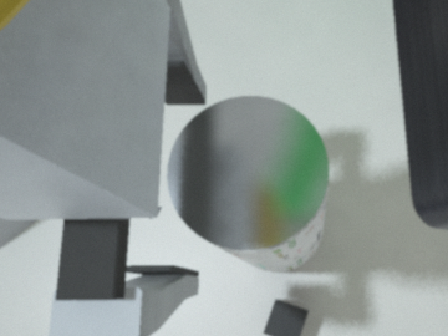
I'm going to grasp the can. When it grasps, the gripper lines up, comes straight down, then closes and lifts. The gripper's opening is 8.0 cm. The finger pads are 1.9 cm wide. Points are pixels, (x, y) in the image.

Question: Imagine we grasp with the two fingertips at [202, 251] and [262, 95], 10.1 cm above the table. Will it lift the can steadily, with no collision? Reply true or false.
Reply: true
